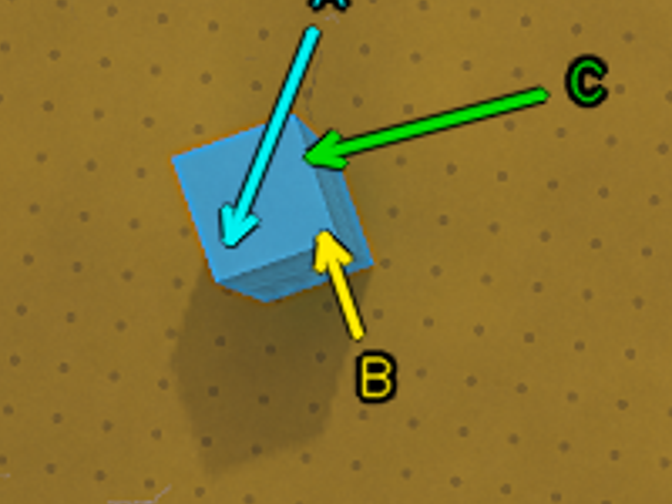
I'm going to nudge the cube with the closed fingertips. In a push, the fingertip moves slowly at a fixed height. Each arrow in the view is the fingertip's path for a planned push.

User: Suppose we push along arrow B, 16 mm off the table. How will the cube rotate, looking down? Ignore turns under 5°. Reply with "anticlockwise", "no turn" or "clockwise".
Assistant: anticlockwise

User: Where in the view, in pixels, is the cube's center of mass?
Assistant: (279, 214)

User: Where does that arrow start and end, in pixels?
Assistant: From (358, 334) to (324, 238)
